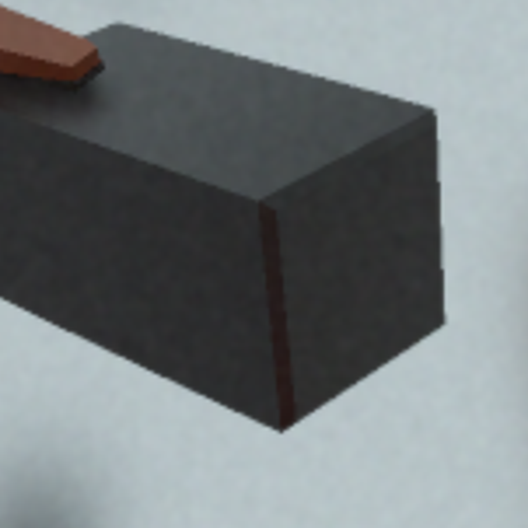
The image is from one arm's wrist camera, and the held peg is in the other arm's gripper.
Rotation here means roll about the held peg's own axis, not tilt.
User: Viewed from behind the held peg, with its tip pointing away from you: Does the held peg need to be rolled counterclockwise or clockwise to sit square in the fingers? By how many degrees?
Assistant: clockwise, 11°

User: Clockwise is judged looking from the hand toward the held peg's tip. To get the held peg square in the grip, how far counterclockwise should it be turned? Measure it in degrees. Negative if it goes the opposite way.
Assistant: -11

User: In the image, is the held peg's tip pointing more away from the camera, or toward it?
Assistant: toward

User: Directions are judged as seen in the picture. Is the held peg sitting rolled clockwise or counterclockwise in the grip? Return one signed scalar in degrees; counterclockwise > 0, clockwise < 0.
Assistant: -11

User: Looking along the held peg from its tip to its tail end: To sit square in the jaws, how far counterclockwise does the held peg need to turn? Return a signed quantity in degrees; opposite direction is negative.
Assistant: 11
